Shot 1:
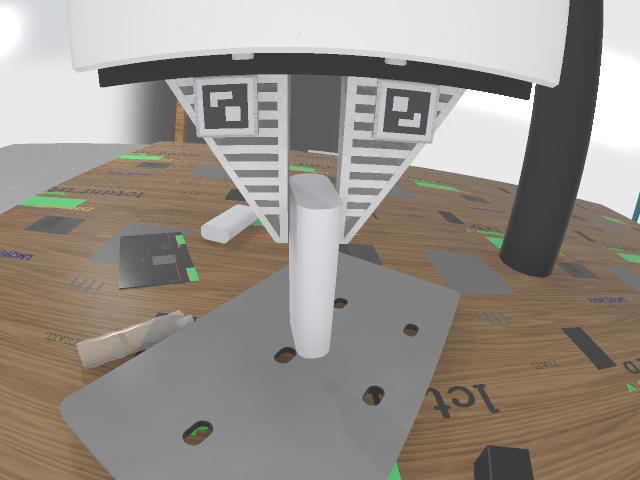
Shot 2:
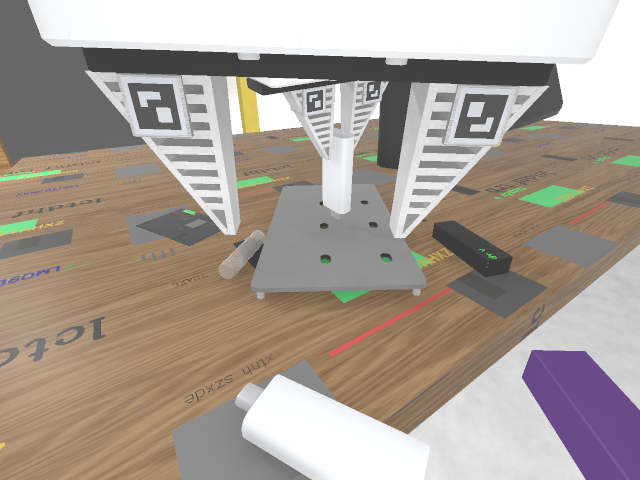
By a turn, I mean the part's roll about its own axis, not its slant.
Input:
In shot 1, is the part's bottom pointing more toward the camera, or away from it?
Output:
away
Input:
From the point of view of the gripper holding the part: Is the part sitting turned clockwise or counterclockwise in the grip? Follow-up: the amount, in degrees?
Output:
11° counterclockwise
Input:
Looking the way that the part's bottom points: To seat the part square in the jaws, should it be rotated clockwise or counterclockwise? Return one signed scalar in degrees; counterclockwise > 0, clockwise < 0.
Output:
-11
